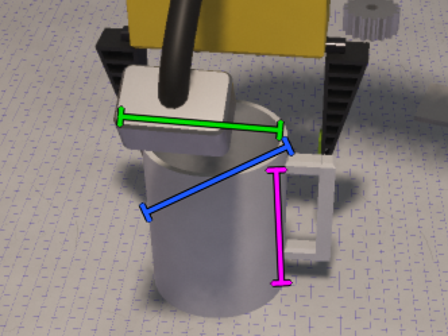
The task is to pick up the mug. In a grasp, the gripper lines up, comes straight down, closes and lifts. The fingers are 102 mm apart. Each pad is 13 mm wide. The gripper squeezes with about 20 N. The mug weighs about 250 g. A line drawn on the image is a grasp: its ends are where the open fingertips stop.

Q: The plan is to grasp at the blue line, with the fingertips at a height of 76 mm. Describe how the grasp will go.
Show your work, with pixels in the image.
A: Open fingertips: [145, 212] and [288, 146]
Way in: clear.
The fingers overlap it by 25 mm from their tips.
Width at the pads: 80 mm
Once gripped, the pads press on it head-on.
Weight: about 250 g
Center of mass: [227, 218], 4 mm horizontally from the middle of where it's gripped
The pads can hold that.
Answer: It's held firmly, and lifts cleanly.
